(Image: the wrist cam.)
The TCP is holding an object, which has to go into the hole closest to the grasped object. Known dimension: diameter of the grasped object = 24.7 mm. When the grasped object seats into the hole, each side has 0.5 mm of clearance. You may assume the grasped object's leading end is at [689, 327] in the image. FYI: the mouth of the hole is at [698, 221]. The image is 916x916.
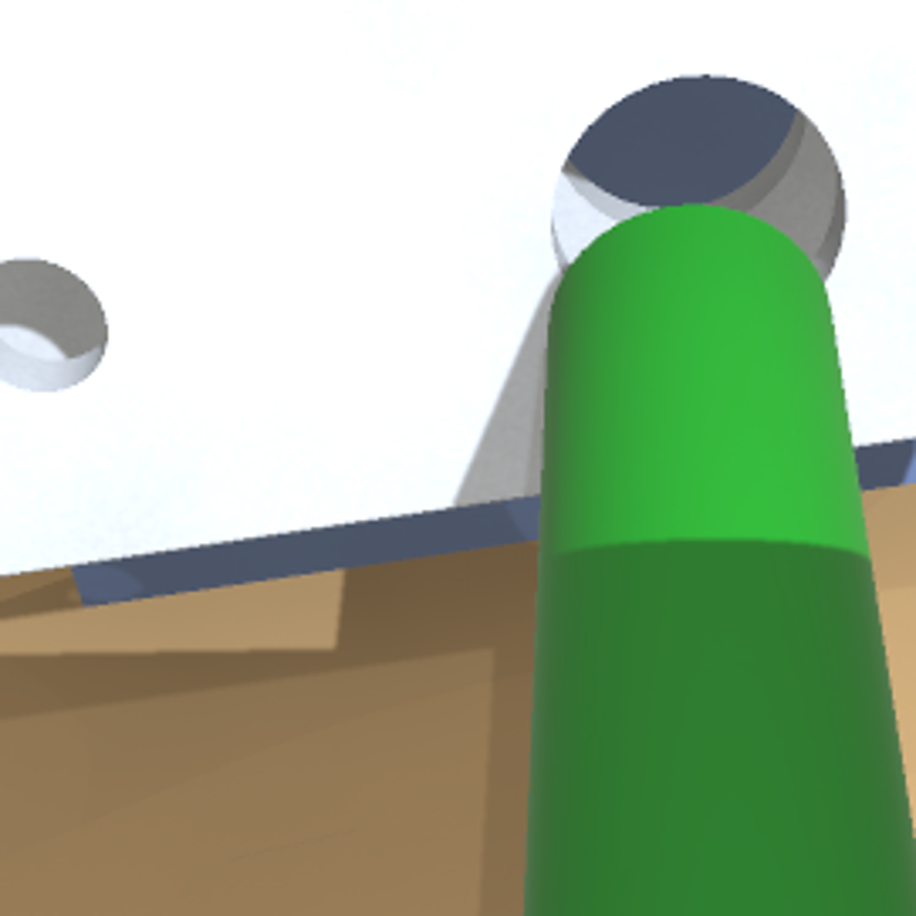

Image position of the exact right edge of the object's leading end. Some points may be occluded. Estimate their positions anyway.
[813, 307]

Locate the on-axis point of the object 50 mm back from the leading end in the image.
[709, 683]

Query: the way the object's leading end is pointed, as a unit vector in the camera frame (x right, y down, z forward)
[0.01, -0.63, 0.77]

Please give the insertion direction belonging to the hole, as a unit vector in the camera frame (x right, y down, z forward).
[-0.03, -0.56, 0.83]

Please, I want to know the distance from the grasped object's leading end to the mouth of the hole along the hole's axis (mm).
4.2 mm

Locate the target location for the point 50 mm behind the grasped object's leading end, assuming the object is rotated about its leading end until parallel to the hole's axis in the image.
[739, 631]

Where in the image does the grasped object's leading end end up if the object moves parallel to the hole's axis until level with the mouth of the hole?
[686, 307]

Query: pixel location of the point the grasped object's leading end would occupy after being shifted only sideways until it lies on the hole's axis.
[702, 239]

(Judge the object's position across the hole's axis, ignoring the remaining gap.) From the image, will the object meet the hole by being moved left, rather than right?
No

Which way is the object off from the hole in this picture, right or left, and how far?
Left, 2.4 mm

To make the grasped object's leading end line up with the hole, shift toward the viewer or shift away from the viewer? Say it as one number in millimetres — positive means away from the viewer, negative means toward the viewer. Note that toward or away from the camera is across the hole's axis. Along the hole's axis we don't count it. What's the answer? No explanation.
-7.7

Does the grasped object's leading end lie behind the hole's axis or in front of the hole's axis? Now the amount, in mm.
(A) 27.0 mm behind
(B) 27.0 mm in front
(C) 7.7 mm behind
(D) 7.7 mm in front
C

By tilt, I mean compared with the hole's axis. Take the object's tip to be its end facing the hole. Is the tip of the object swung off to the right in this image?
Yes.

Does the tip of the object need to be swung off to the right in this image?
No.

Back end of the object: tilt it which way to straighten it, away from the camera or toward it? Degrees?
Toward the camera, 5°

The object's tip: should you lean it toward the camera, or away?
away
